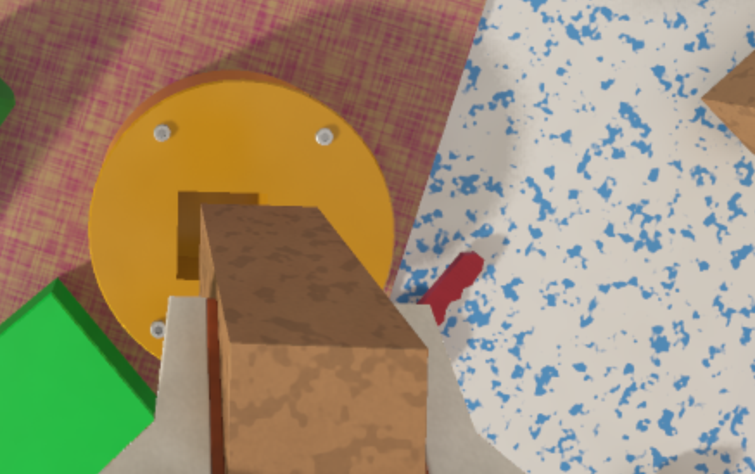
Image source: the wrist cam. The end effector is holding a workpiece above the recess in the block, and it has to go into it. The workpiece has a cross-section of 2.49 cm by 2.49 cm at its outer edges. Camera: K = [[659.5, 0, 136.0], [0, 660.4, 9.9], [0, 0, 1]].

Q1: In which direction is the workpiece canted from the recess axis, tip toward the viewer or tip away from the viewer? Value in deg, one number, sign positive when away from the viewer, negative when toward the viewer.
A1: 0

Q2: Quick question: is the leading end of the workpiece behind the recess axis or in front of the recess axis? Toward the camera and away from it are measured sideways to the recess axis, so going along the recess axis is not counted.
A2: In front

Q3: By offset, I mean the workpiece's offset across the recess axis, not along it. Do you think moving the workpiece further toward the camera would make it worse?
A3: Yes

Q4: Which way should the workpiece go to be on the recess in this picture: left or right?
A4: left

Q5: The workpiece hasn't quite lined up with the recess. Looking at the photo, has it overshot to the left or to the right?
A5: It has overshot to the right.

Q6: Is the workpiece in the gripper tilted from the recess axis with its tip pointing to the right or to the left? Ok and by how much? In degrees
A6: 0°
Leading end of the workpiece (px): (257, 262)
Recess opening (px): (221, 236)
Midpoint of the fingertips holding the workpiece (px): (290, 318)
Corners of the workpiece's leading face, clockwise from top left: (200, 203), (317, 206), (314, 322), (198, 318)
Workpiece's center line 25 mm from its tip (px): (278, 317)
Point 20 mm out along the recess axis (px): (229, 263)
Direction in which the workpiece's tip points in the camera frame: [0.03, -0.01, 1.00]
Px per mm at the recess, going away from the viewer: 3.4
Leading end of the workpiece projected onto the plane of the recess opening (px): (231, 193)
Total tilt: 0°
